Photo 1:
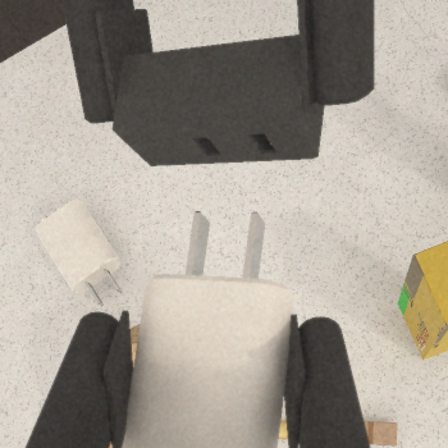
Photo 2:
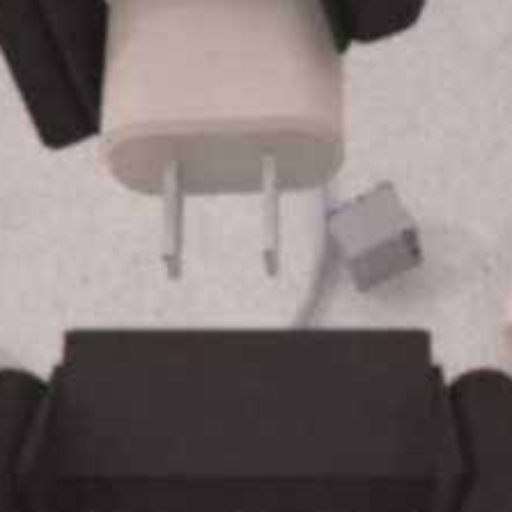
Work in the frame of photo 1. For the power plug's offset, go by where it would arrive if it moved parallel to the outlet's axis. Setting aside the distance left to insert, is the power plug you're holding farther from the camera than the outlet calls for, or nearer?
Farther
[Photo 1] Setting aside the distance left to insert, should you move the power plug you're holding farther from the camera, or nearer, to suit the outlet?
Nearer
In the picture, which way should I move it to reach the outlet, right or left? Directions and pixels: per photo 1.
left
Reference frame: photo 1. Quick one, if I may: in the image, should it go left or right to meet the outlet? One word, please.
left
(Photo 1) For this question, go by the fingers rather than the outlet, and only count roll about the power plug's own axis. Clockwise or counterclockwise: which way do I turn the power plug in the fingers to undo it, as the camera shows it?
clockwise
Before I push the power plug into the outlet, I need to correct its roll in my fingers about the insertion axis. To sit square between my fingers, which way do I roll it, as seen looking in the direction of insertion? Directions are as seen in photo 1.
Clockwise
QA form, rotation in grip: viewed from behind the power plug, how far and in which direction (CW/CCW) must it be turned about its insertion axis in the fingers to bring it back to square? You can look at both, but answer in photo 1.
17° CW
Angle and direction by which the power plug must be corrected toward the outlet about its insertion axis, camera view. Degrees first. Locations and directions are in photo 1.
4° counterclockwise
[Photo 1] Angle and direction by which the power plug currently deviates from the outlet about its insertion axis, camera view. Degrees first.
4° clockwise
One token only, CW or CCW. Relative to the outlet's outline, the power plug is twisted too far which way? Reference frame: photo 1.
CW
